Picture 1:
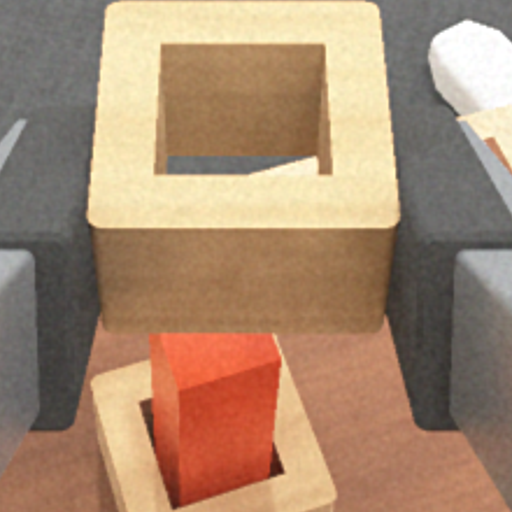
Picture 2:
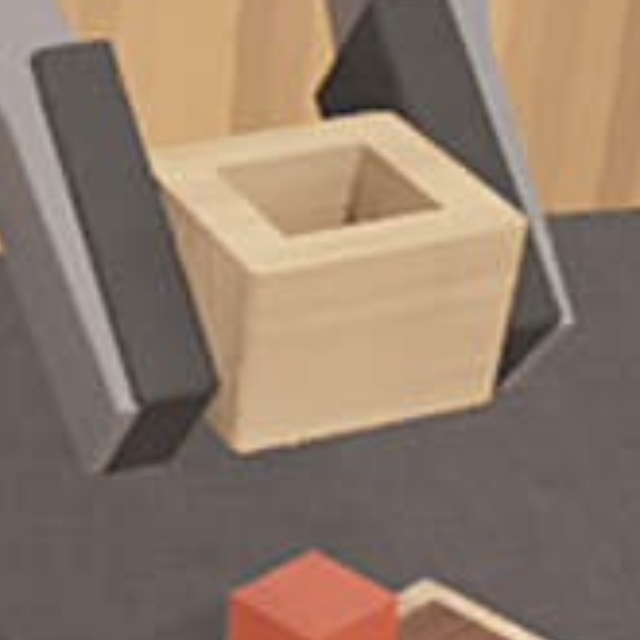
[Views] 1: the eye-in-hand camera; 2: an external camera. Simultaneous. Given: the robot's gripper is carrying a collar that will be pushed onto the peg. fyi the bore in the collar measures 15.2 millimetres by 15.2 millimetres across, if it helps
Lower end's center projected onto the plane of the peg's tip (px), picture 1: (235, 342)
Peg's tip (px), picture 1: (213, 327)
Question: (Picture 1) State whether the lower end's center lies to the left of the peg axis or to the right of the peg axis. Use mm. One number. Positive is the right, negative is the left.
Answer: 2.6
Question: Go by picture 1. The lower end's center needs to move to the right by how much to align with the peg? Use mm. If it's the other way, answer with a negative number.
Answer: -2.6
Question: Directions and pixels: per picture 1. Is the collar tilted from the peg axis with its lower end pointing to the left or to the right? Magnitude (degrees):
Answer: 1° right
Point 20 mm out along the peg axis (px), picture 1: (216, 233)
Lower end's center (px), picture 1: (242, 218)
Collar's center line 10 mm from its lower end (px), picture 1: (242, 155)
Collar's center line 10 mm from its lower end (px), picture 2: (316, 263)
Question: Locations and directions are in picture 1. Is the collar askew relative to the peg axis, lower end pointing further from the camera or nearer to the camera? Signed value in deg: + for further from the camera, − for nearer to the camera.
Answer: -3
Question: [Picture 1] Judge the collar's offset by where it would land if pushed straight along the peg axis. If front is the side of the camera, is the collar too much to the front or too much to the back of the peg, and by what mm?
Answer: Too much to the front, 1.8 mm.
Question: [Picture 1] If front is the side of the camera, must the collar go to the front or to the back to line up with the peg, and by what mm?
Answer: To the back, 1.8 mm.
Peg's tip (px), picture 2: (314, 596)
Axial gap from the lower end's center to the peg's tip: 26.0 mm
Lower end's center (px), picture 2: (303, 362)
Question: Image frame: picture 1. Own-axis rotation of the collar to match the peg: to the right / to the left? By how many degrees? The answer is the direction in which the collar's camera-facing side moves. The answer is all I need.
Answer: 19° right
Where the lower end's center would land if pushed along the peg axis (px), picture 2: (284, 592)
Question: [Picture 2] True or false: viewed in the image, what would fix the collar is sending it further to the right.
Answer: True
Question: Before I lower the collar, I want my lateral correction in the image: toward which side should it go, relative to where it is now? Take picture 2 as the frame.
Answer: The right.
